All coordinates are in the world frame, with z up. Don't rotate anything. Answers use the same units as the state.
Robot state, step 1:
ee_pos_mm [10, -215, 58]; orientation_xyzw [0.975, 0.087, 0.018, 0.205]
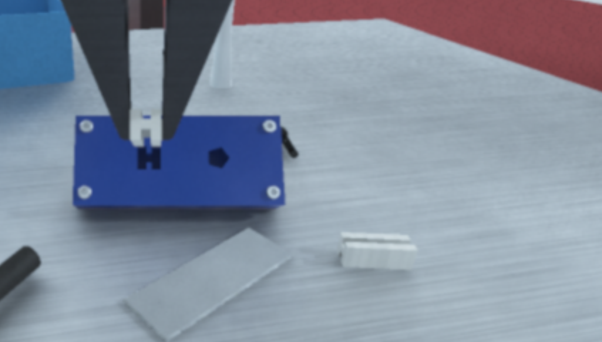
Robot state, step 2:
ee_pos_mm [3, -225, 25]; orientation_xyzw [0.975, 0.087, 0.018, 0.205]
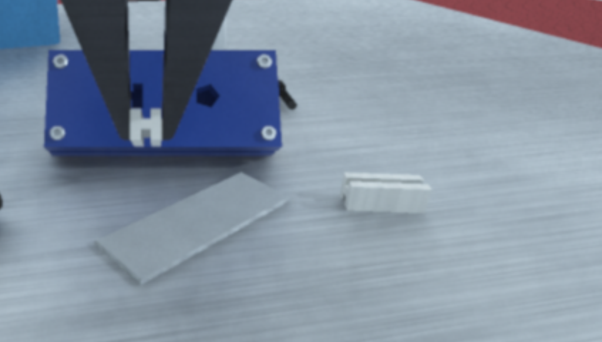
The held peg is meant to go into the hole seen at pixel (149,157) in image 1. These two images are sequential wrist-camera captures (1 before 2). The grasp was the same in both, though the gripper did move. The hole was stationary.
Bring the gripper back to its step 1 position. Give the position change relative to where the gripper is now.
[7, 10, 33]
